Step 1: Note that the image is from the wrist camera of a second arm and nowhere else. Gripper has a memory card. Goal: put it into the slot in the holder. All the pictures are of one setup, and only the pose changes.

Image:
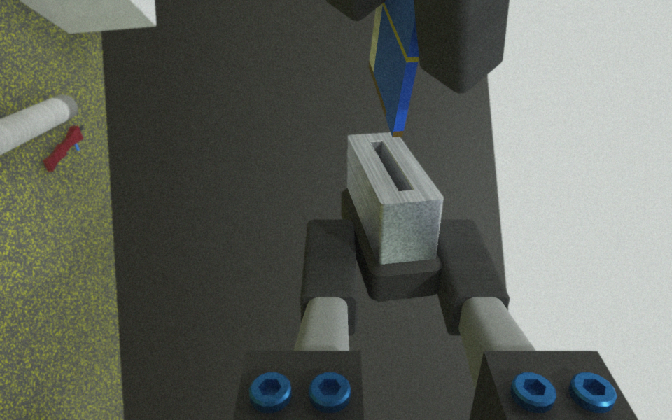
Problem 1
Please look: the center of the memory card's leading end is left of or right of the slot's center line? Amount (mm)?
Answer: 1.9 mm left
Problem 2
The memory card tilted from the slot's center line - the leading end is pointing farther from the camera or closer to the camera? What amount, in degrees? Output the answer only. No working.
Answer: 20 deg farther
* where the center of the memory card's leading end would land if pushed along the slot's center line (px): (381, 149)
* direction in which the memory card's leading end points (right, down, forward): [-0.06, 0.63, 0.77]

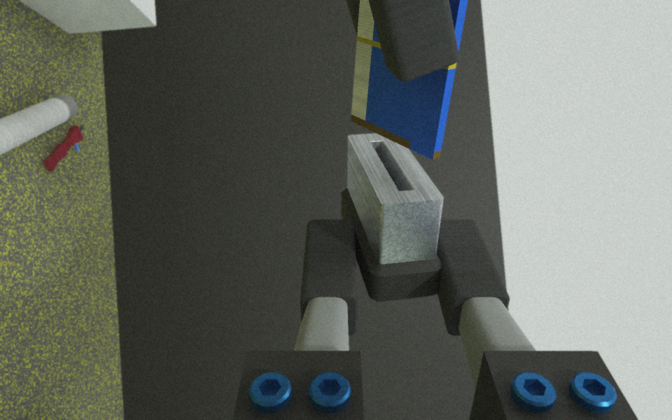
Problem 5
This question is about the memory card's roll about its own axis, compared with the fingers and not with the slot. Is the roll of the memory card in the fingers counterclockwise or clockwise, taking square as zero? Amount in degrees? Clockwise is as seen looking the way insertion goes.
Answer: 30 deg counterclockwise
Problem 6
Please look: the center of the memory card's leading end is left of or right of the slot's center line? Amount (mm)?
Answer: 0.2 mm right
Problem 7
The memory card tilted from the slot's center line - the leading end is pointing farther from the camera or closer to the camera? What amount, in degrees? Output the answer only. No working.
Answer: 0 deg
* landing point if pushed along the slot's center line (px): (390, 162)
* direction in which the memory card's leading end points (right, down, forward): [-0.05, 0.85, 0.52]

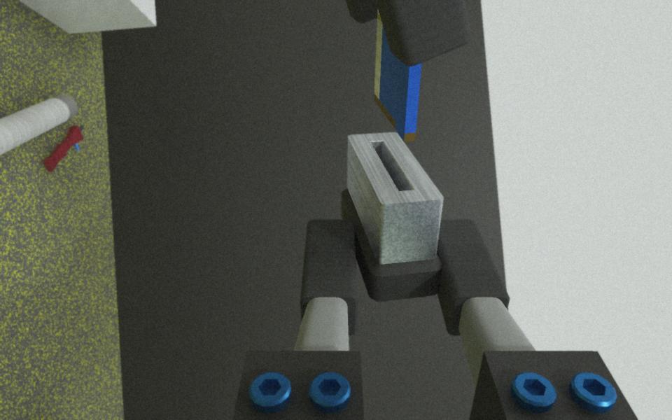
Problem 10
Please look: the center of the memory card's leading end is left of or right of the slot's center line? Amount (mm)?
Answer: 0.0 mm
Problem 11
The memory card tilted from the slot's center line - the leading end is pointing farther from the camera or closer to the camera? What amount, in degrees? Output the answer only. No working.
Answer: 0 deg
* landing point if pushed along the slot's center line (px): (389, 163)
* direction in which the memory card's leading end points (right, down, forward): [0.00, 0.86, 0.51]

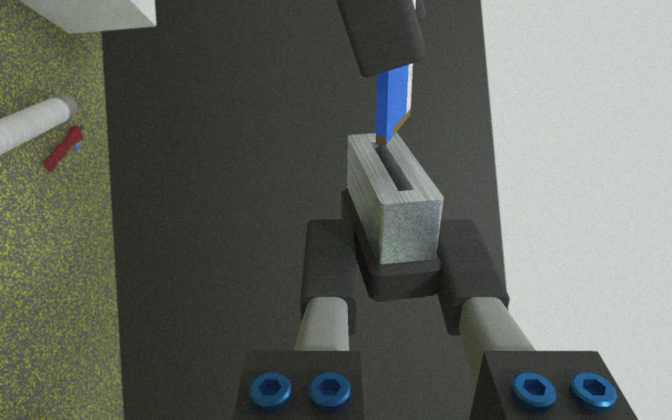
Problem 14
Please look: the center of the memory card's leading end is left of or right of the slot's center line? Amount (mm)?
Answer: 0.5 mm right
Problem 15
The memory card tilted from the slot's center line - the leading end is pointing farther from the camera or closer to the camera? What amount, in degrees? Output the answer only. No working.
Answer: 6 deg closer
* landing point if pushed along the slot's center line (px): (392, 155)
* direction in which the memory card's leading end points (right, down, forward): [0.01, 0.91, 0.42]
